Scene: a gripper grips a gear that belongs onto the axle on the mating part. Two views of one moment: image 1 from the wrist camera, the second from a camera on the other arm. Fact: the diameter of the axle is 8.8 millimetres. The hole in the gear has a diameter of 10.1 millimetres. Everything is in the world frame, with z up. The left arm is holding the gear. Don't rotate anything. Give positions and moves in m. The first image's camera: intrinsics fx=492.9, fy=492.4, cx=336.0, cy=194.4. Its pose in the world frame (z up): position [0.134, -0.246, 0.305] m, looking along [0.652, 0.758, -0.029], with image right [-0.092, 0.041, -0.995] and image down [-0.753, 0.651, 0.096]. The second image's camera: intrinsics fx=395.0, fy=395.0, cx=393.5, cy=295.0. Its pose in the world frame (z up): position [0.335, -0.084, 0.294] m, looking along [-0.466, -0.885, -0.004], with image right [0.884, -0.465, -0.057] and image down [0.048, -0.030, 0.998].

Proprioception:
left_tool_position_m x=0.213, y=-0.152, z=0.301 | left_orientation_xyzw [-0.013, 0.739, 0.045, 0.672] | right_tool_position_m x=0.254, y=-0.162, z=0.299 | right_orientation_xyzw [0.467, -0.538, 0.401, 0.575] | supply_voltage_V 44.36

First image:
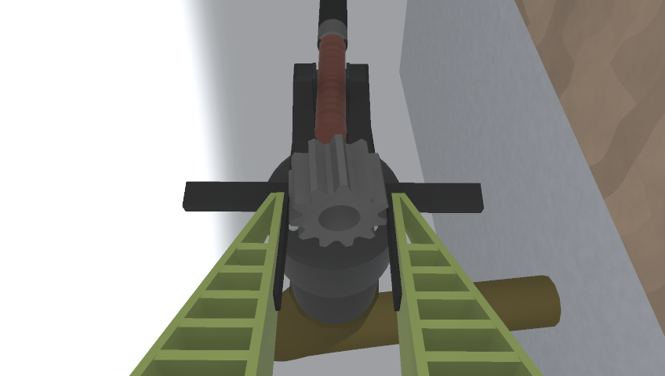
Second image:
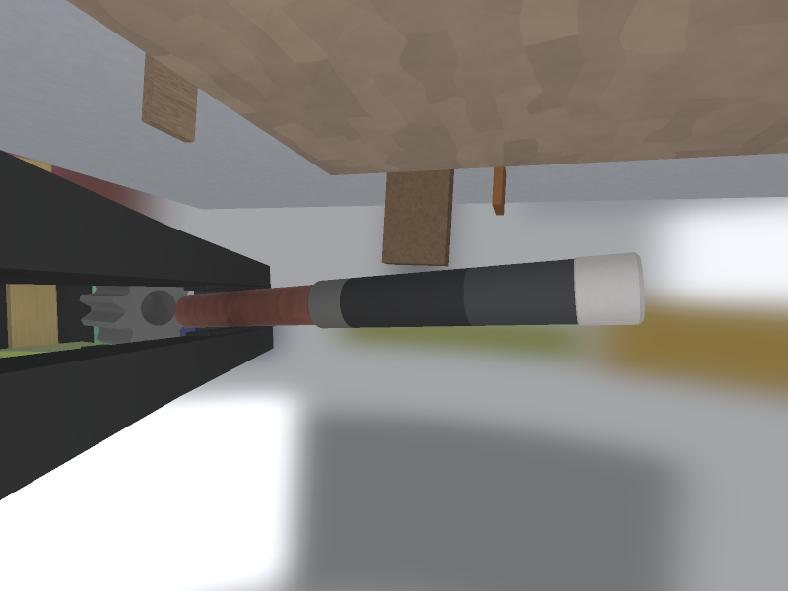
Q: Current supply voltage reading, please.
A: 44.36 V
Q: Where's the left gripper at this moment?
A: x=0.213, y=-0.152, z=0.301
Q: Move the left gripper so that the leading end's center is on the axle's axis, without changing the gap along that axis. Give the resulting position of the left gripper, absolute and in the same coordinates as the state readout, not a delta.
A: x=0.213, y=-0.152, z=0.302
